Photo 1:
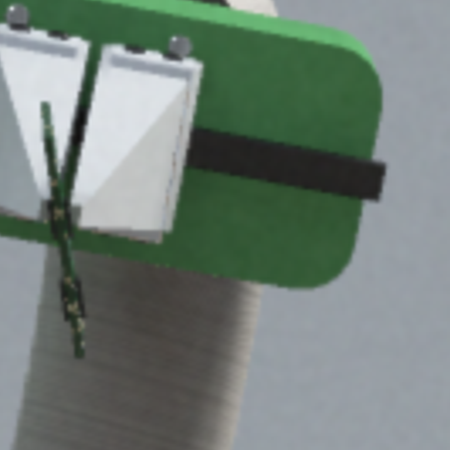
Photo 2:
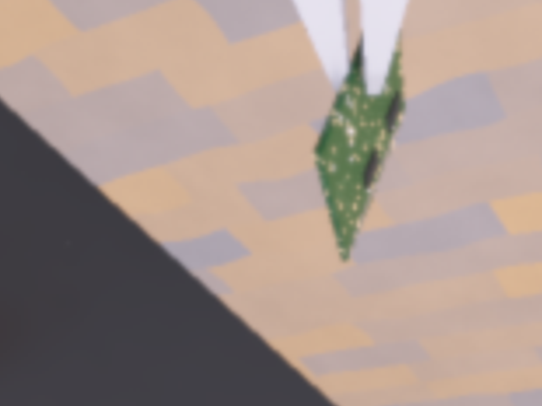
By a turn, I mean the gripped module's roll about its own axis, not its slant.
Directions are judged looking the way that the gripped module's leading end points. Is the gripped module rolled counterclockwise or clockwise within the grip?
clockwise
